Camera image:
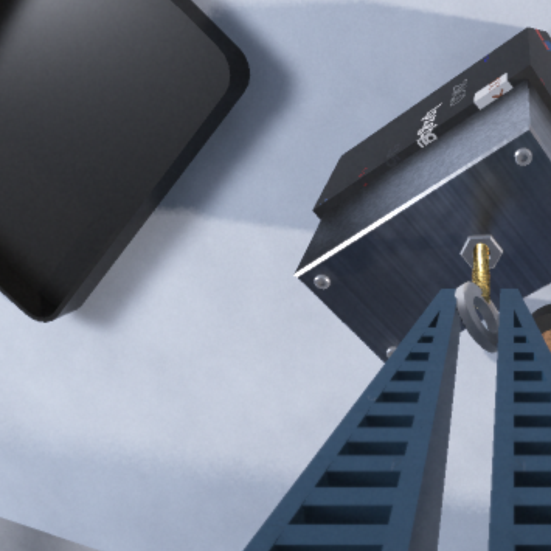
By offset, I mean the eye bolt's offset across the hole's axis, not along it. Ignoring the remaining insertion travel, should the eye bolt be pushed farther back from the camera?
Yes.
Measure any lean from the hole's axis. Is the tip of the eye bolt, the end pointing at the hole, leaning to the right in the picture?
No
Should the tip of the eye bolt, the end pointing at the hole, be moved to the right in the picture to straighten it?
Yes
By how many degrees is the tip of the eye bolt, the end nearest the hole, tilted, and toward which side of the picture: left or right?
2° to the left
